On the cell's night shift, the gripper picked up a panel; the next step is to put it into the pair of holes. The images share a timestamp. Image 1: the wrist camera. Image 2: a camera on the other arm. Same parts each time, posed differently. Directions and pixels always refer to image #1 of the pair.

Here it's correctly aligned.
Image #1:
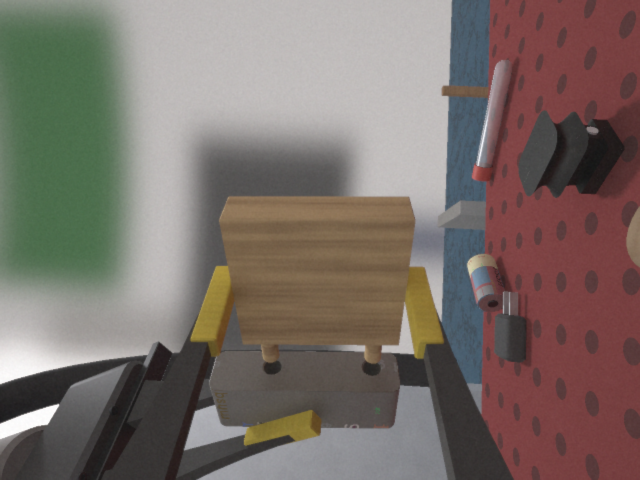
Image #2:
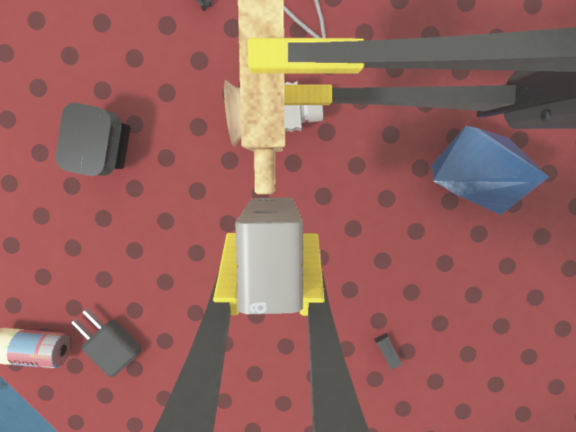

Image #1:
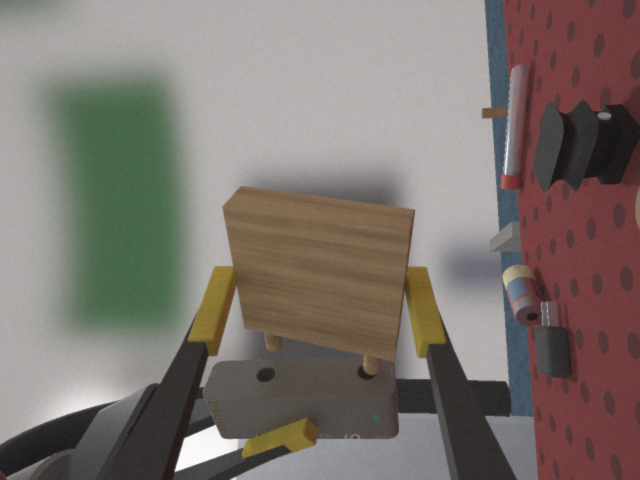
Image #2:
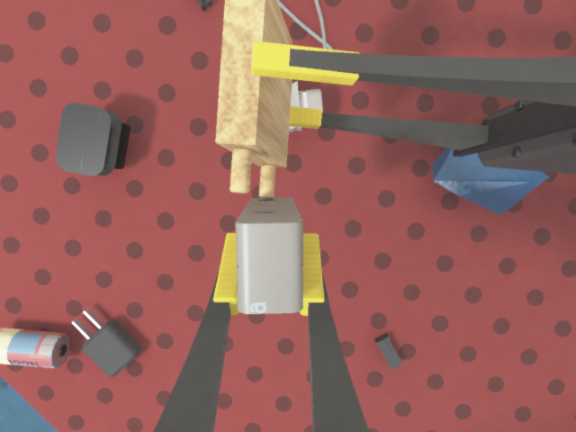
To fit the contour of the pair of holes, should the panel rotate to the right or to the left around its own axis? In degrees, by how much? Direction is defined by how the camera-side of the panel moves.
12° right

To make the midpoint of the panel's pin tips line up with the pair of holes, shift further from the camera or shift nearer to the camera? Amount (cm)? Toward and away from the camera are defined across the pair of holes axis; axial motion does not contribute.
0.39 cm nearer
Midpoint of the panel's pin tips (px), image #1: (321, 357)
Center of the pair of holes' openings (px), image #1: (315, 372)
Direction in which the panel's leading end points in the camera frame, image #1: [0.02, 0.81, 0.59]
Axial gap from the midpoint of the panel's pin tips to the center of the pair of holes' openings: 0.34 cm

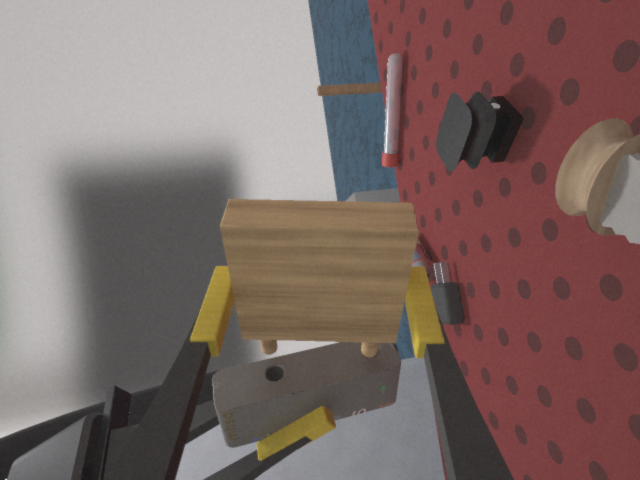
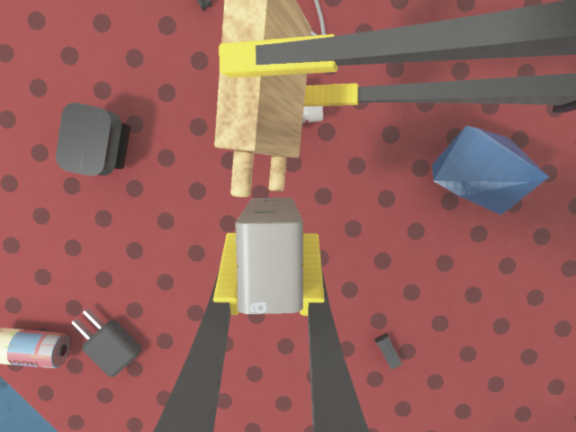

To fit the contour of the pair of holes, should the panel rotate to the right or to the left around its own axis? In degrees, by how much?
17° right

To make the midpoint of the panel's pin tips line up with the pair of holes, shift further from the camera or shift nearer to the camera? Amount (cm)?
0.18 cm nearer
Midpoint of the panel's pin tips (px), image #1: (319, 349)
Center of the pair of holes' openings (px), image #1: (323, 361)
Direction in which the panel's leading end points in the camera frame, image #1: [-0.01, 0.75, 0.66]
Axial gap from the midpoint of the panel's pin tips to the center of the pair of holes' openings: 0.47 cm
